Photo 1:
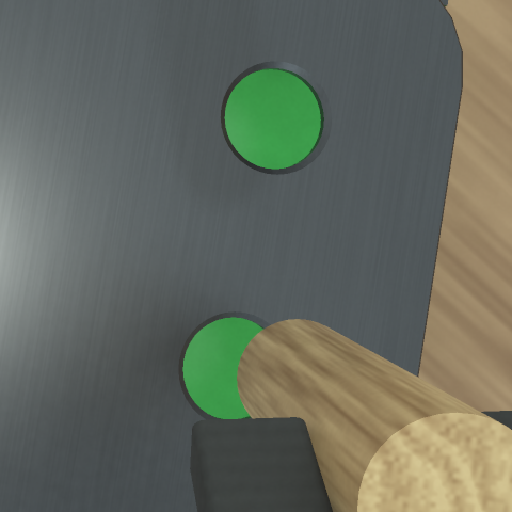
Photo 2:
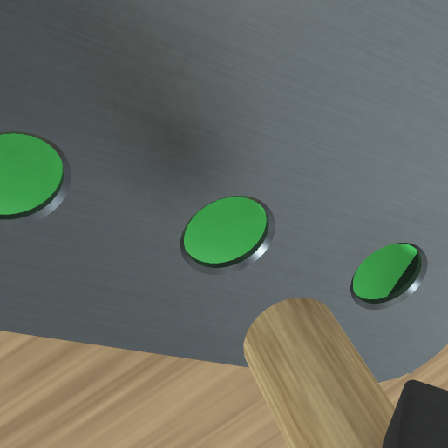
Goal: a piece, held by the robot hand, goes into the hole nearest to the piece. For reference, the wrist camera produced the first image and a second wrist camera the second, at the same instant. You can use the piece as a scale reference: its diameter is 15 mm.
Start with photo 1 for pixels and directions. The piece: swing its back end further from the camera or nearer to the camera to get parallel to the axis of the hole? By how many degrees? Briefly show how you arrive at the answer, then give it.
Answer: Tip at [297, 378]
50 mm back along its center line: [435, 492]
If it were straight, that would be at [504, 449]
The difference has a component of 50.4 px nearer to the camera
At about 11.95 px/mm, that's 50.4 / 11.95 = 4.2 mm
Its back end leans asin(4.2 / 50) = 5° that way, so its tip points further from the camera
So: 5 degrees further

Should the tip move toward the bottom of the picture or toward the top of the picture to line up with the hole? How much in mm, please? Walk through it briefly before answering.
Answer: Tip at [297, 378], hole at [235, 369]
Gap along the axis ≈ 26.6 mm
Pushed straight in, it lands at [236, 358]
Its miss has a component of 11.2 px toward the top of the picture
Scale that way ≈ 6.76 px/mm
Offset = 11.2 / 6.76 = 1.7 mm
So: 1.7 mm down

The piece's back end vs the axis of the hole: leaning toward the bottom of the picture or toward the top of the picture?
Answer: Down

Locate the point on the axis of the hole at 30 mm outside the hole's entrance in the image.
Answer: [305, 395]

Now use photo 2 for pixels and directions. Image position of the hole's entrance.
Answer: [228, 236]

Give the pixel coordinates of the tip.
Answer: [290, 338]

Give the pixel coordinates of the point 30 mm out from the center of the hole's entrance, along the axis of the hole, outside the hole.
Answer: [289, 352]

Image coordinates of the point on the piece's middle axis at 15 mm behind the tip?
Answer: [324, 398]

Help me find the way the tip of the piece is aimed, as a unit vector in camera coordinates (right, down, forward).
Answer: [-0.43, -0.44, 0.79]

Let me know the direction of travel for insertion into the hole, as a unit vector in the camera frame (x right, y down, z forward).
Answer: [-0.44, -0.55, 0.71]

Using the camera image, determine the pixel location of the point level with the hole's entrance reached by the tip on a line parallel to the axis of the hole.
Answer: [237, 237]

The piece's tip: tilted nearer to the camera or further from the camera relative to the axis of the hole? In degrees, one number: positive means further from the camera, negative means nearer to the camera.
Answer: 8

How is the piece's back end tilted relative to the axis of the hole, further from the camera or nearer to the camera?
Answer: Nearer
